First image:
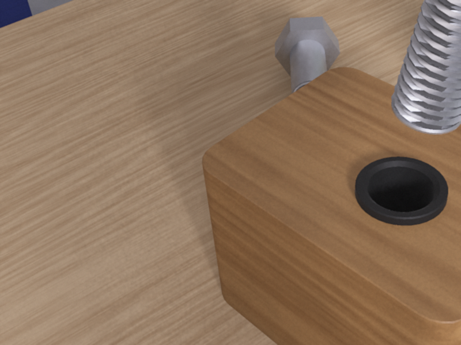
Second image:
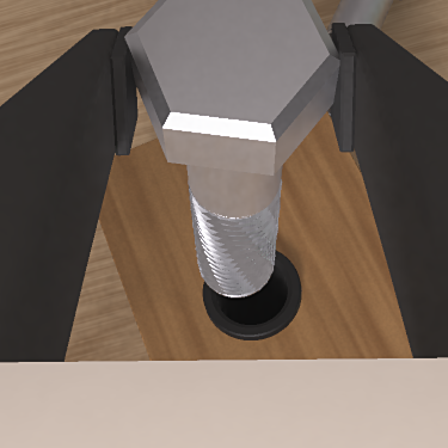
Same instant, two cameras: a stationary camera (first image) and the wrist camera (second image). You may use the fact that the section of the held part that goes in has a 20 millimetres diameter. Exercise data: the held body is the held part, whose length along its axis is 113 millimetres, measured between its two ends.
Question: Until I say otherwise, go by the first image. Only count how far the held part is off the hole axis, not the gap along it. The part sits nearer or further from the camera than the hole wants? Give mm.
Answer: Nearer, 6 mm.
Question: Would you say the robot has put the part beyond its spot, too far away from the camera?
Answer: No
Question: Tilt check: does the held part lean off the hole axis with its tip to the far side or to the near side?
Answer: Far side
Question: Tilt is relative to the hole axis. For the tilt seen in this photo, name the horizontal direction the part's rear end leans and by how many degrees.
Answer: Right, 9.9°
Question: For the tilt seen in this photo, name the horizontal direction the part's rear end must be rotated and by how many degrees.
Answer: Left, 9.9°
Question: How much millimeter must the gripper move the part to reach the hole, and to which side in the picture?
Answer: 4 mm to the left
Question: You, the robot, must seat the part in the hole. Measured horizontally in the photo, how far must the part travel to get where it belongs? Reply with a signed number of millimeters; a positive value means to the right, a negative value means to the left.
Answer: -4 mm
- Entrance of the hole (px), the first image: (401, 185)
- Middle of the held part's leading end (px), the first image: (426, 111)
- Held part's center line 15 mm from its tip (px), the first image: (442, 67)
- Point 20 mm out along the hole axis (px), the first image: (406, 136)
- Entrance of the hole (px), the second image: (251, 289)
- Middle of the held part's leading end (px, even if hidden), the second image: (236, 261)
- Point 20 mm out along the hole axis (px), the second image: (242, 258)
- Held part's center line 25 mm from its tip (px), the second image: (235, 228)
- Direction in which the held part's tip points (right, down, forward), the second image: [0.03, 0.44, 0.90]
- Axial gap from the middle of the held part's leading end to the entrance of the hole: 34 mm
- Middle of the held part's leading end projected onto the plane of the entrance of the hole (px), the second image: (251, 313)
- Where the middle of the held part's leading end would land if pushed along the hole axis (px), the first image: (414, 200)
